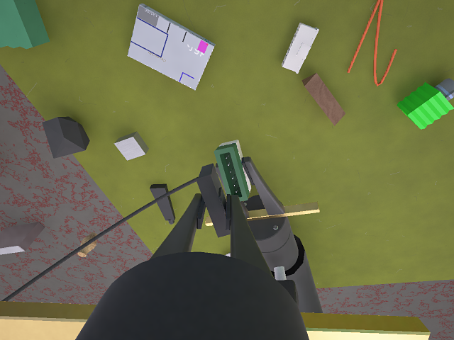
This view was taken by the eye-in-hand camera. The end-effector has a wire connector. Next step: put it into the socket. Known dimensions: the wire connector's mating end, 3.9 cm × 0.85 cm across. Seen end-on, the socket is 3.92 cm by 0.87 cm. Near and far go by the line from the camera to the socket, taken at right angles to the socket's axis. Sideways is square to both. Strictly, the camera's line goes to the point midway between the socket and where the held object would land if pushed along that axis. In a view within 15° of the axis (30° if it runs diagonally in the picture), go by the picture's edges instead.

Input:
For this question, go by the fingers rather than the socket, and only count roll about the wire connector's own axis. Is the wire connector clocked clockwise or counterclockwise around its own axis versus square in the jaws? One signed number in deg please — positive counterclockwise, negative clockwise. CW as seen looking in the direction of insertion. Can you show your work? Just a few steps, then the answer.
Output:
Across its leading end, its midline runs from x=210, y=192 to x=222, y=188
Square in the fingers, that would run from x=210, y=190 to x=222, y=190
So it's rolled about 20° counterclockwise
Final answer: 20
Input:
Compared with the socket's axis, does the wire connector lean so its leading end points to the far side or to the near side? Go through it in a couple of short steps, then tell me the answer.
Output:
Leading end at x=216, y=190
20 mm back along its center line: x=215, y=202
If it were straight, that would be at x=208, y=203
The difference has a component of 4.1 px to the near side
At about 1.37 px/mm, that's 4.1 / 1.37 = 3.0 mm
Its rear end leans asin(3.0 / 20) = 9° that way, so its leading end points to the far side
Final answer: far side
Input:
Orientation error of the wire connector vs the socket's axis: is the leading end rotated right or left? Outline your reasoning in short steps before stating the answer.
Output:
Leading end at x=216, y=190
20 mm back along its center line: x=215, y=202
If it were straight, that would be at x=208, y=203
The difference has a component of 5.0 px right
At about 1.6 px/mm, that's 5.0 / 1.6 = 3.1 mm
Its rear end leans asin(3.1 / 20) = 9° that way, so its leading end points left
Final answer: left
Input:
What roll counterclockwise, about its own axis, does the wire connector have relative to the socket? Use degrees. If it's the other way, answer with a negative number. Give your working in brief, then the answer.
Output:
Across its leading end, its midline runs from x=210, y=192 to x=222, y=188
Matched to the socket, that would run from x=210, y=191 to x=222, y=188
So it's rolled about 2° counterclockwise
Final answer: 2
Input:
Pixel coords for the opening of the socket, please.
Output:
x=231, y=176
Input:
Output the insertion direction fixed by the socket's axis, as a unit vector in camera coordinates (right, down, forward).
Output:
[0.22, -0.35, 0.91]
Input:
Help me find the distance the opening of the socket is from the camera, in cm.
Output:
20.3 cm
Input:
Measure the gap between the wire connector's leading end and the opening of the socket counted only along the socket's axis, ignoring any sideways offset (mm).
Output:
30.3 mm
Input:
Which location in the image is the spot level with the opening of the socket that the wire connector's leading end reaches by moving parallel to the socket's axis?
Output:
x=226, y=174
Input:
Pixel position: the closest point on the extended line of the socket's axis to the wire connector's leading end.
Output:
x=222, y=192
